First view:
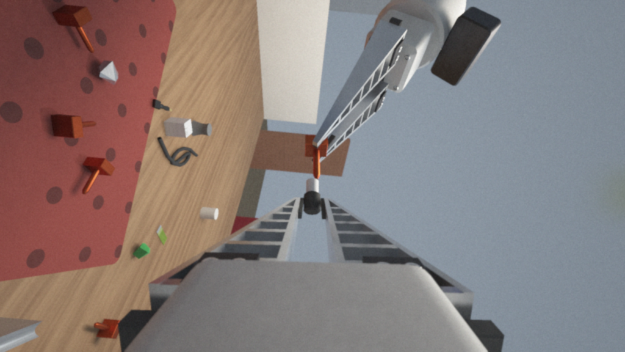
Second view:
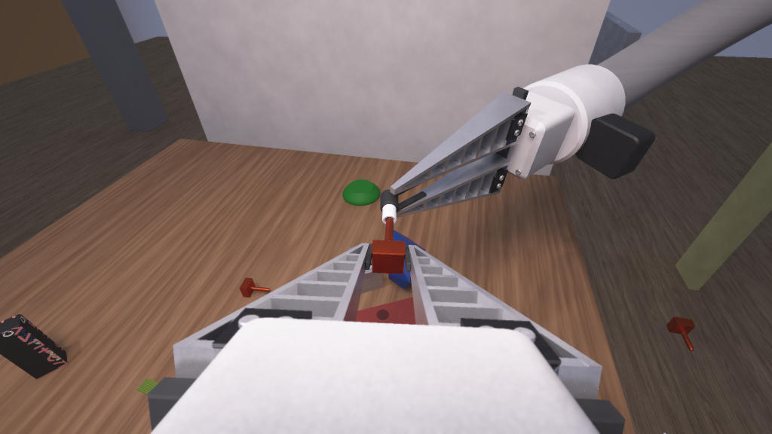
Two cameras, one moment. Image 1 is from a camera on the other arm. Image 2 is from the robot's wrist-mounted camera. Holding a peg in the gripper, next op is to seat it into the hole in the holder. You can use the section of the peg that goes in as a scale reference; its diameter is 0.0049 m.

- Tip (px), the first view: [316, 178]
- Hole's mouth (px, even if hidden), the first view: [312, 180]
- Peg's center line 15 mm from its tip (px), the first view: [316, 161]
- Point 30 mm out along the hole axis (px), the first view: [312, 146]
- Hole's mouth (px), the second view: [389, 220]
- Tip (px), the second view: [389, 218]
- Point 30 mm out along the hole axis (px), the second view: [389, 259]
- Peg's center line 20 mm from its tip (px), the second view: [388, 244]
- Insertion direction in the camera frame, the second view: [0.02, -0.69, 0.73]
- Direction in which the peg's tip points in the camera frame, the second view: [0.04, -0.69, 0.72]
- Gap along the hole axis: 1.6 mm
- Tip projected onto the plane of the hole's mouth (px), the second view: [389, 216]
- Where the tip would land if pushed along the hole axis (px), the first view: [316, 180]

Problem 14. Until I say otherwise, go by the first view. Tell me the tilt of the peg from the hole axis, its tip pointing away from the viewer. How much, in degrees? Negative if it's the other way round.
-2

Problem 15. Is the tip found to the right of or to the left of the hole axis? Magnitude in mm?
3.1 mm right

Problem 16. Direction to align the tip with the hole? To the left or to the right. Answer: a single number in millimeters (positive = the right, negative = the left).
-3.1

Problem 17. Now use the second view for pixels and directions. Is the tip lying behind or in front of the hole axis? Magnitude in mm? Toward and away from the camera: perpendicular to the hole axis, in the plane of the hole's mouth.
3.0 mm in front

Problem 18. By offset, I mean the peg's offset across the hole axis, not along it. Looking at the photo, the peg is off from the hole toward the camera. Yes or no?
Yes
